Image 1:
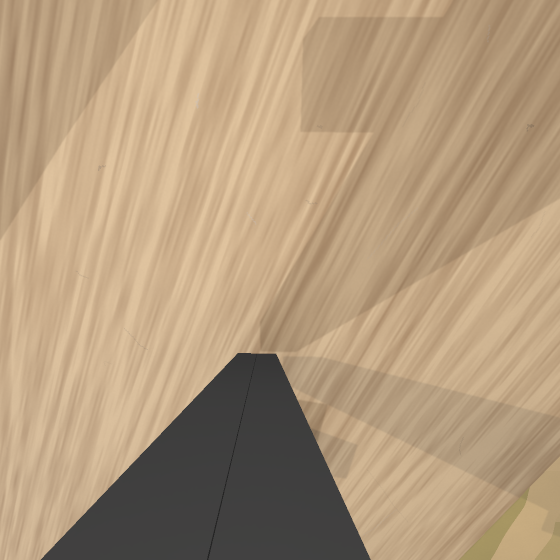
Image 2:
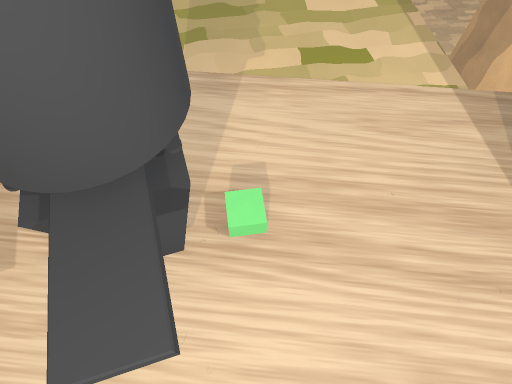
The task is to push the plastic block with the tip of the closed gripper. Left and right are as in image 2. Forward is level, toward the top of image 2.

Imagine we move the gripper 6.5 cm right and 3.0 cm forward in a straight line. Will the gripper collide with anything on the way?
Yes
